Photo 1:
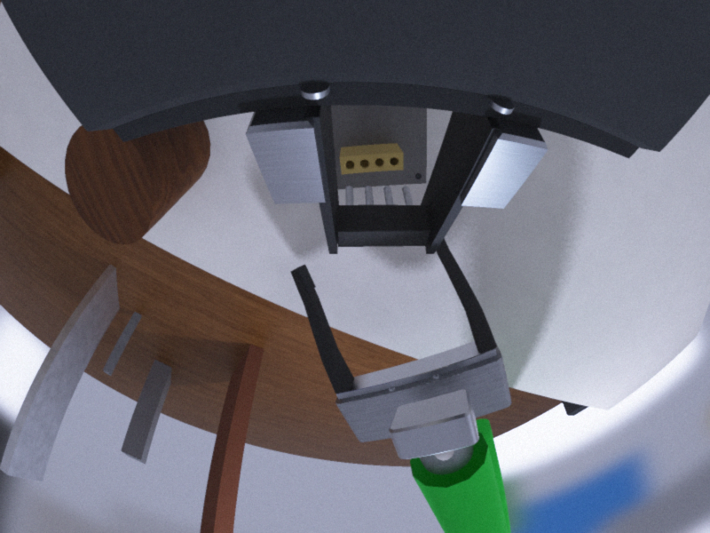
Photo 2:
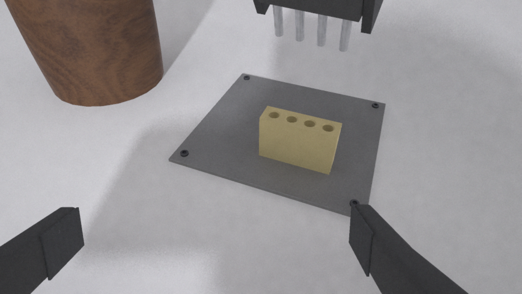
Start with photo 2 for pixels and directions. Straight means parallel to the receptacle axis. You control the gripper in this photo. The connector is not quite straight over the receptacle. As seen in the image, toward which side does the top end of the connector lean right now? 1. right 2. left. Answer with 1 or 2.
2

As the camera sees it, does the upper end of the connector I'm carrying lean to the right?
No

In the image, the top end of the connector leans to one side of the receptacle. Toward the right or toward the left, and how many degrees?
Toward the left, 4°

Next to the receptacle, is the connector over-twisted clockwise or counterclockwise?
clockwise

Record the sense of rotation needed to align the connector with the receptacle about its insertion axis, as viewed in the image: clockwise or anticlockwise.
anticlockwise

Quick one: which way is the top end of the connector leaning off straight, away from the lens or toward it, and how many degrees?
Toward the lens, 17°

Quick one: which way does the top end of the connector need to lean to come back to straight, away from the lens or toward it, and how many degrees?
Away from the lens, 17°
